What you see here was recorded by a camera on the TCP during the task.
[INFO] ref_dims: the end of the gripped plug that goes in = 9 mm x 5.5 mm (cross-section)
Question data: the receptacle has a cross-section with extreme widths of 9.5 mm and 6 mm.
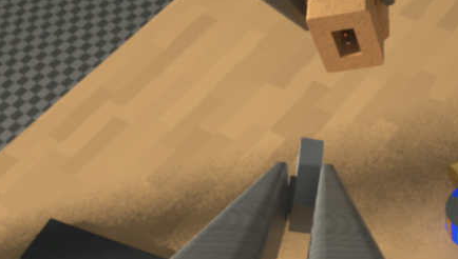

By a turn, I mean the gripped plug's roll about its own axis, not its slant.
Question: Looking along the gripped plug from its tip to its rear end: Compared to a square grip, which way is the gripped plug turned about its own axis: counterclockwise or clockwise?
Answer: counterclockwise

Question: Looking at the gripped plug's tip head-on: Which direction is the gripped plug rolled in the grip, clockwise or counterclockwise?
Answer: counterclockwise
